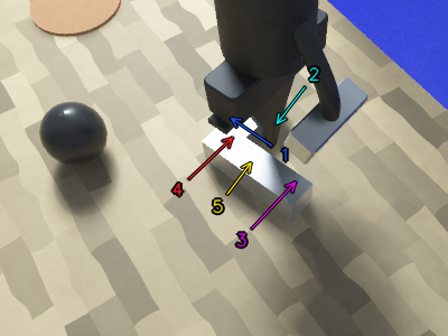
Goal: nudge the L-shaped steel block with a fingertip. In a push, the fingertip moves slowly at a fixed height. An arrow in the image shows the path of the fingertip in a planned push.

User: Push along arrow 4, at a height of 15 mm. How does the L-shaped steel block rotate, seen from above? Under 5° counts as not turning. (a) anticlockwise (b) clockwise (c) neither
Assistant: b
